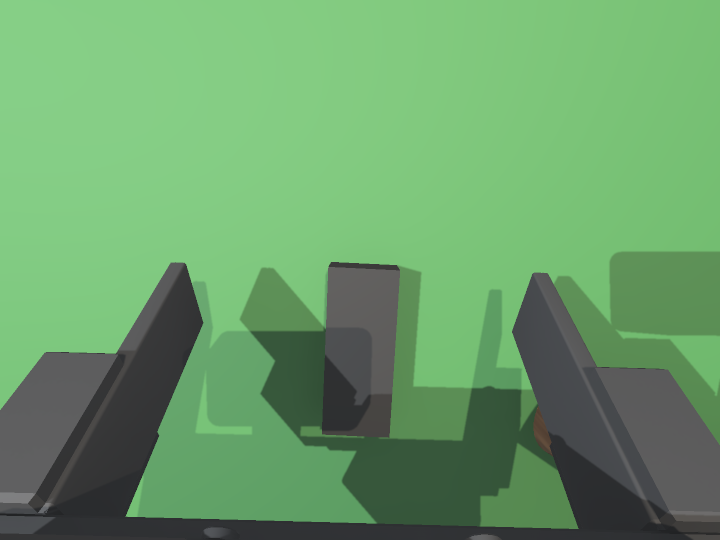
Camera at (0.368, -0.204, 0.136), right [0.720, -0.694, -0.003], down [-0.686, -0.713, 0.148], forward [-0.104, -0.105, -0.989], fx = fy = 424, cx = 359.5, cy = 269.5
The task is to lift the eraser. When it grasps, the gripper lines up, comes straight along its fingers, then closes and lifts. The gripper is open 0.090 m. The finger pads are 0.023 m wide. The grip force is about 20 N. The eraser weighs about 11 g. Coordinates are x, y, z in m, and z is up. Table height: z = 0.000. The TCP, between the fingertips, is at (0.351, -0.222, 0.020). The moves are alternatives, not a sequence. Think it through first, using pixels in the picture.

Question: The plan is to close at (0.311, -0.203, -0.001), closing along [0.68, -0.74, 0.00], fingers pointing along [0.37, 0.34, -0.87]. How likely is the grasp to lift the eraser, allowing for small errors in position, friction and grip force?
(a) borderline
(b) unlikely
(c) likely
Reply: Open fingertips: (98, 315) and (369, 332)
Their height above the table: -0.001 m
Way in: a finger hits the eraser at (375, 405).
Answer: b

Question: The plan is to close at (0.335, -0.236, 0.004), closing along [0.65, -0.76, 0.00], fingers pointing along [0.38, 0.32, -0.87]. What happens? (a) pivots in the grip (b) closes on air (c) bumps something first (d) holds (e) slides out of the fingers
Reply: Open fingertips: (216, 336) and (494, 363)
Their height above the table: 0.004 m
Way in: a finger hits the table at (216, 357).
Answer: c

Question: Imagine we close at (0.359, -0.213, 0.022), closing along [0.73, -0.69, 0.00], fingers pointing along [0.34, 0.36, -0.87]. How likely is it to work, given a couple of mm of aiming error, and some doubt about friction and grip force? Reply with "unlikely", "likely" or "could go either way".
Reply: Open fingertips: (191, 256) and (523, 253)
Their height above the table: 0.022 m
Way in: clear.
Between the pads: nothing. They close 0.005 m short of it.
Answer: unlikely

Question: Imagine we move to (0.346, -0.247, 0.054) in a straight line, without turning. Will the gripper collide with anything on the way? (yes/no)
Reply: Path of the gripper's tip: (358, 297) to (428, 436)
Height above the table: 0.020 m to 0.054 m
Nothing is in the way.
Answer: no

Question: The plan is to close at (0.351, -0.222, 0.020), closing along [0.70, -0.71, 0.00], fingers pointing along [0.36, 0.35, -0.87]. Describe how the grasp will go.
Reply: Open fingertips: (196, 292) and (520, 301)
Their height above the table: 0.020 m
Way in: clear.
Between the pads: nothing. They close 0.003 m short of it.
Answer: The fingers miss it, and close on air.
